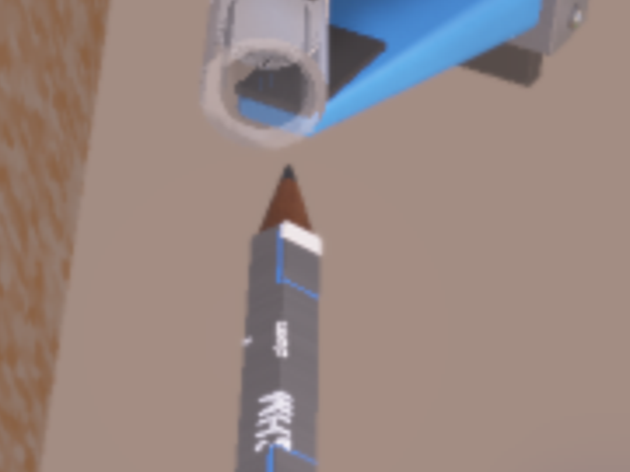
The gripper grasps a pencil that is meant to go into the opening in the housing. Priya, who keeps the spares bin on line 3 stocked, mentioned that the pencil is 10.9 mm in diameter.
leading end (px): [288, 167]
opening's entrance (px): [263, 94]
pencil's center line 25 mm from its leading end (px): [284, 269]
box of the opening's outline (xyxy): [218, 55, 308, 133]
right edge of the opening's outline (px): [308, 97]
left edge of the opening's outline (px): [218, 92]
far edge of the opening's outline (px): [261, 133]
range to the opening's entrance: 24.9 cm
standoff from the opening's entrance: 1.3 mm
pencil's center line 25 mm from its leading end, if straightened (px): [284, 268]
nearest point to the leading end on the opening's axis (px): [263, 99]
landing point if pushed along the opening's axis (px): [288, 162]
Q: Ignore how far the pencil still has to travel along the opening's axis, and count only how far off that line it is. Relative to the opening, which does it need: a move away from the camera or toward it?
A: toward
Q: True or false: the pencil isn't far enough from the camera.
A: False
